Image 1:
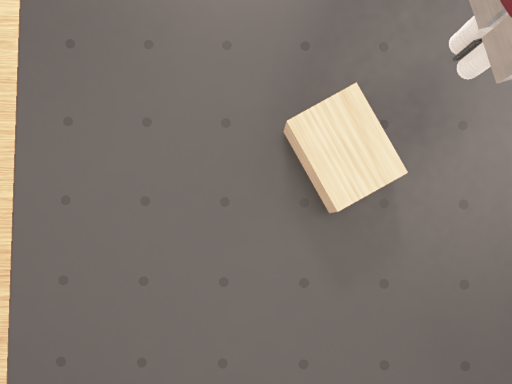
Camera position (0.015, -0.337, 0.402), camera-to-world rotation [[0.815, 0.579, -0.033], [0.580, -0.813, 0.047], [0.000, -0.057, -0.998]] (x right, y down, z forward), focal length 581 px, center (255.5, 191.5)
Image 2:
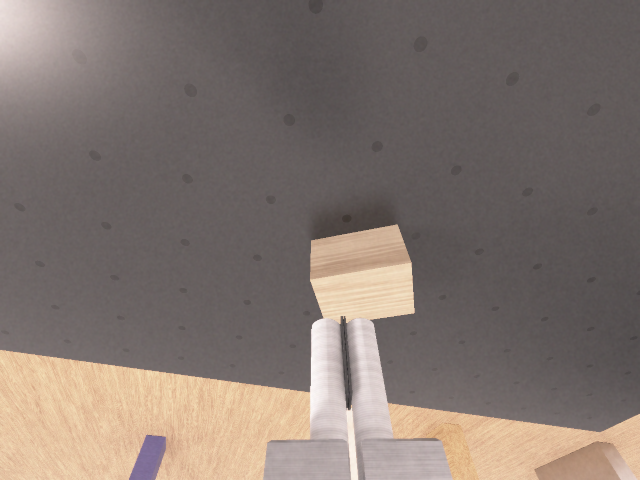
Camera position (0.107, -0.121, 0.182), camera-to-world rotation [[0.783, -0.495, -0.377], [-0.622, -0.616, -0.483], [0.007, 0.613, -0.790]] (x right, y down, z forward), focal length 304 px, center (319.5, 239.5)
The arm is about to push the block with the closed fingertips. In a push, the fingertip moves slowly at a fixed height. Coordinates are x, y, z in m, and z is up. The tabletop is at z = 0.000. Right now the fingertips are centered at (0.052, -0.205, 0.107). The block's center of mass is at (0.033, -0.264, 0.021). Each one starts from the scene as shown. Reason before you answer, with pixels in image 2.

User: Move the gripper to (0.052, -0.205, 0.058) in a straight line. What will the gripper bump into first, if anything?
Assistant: Path of the gripper's tip: (342, 325) to (336, 246)
Height above the table: 0.107 m to 0.058 m
Nothing is in the way.
Answer: Nothing

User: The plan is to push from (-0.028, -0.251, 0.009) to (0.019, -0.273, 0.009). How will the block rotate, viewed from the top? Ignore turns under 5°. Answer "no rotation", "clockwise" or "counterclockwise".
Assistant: Center of mass: (361, 275)
Path: (288, 290) to (351, 280)
Looking along the push, its line passes 0.014 m right of the center of mass.
Pushing on the right turns it counterclockwise.
Answer: counterclockwise

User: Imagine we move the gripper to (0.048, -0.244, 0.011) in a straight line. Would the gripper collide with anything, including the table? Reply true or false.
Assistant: Path of the gripper's tip: (342, 325) to (361, 240)
Height above the table: 0.107 m to 0.011 m
After 0.085 m, a finger hits the block at (373, 269).
Answer: true

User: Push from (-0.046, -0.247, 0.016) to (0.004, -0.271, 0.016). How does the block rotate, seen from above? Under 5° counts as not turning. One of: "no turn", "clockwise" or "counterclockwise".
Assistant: Center of mass: (361, 275)
Path: (269, 303) to (334, 292)
Looking along the push, its line passes 0.019 m right of the center of mass.
Pushing on the right turns it counterclockwise.
Answer: counterclockwise

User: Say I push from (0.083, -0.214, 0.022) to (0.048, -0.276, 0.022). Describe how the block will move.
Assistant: Center of mass: (361, 275)
Path: (383, 192) to (386, 277)
Looking along the push, its line passes 0.018 m left of the center of mass.
Pushing on the left turns it clockwise.
Answer: It slides, and turns clockwise by about 40° (seen from above).
